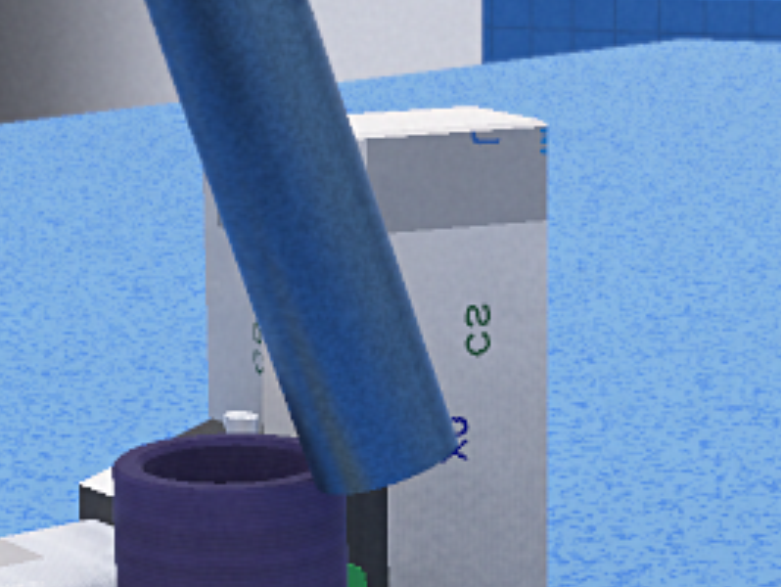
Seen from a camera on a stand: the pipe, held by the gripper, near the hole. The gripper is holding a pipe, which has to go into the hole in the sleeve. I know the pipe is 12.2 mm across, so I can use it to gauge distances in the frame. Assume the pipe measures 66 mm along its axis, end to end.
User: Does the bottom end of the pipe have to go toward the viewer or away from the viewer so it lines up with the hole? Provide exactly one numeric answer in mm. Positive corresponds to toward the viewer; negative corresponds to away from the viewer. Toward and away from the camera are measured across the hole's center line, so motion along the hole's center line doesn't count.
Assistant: -10.1
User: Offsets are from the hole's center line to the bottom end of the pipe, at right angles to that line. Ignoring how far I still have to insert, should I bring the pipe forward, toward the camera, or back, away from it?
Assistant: I should bring it back.
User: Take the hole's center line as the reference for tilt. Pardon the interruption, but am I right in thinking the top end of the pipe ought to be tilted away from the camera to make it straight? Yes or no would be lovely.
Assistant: Yes
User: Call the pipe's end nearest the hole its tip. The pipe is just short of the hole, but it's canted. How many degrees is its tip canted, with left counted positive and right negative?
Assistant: -18°
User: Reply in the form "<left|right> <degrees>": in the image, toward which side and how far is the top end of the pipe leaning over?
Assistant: left 18
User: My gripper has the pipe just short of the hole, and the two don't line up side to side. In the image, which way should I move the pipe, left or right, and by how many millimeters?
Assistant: Left, 13.2 mm
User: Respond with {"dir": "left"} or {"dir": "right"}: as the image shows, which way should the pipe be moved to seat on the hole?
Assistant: {"dir": "left"}
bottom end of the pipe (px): (386, 462)
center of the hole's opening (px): (228, 459)
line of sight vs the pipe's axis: 73 degrees
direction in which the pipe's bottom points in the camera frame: [0.34, 0.92, 0.20]
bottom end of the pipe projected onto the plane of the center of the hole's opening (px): (386, 488)
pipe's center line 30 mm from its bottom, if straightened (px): (381, 96)
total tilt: 18 degrees
